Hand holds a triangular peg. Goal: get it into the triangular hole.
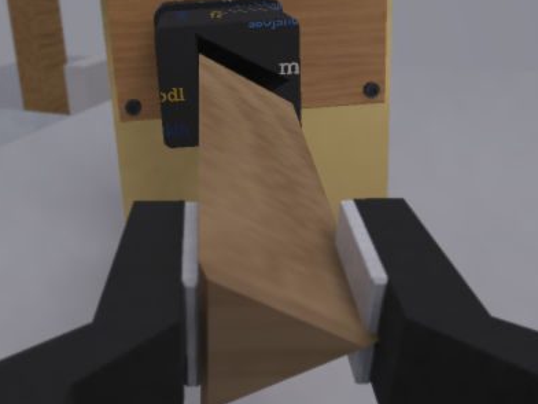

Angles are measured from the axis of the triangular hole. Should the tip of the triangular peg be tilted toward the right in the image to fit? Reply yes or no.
no
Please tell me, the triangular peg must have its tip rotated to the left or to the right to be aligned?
To the left.
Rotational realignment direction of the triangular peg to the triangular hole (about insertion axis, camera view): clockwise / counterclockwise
counterclockwise
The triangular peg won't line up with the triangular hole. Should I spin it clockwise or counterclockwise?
Spin it 3° counterclockwise.
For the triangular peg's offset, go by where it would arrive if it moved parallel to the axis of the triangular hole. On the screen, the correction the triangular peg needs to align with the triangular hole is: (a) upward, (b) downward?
(a) upward
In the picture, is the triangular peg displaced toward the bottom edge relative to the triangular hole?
Yes
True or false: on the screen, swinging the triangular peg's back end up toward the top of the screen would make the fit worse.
False
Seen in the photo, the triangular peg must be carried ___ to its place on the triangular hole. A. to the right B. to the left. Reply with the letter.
A
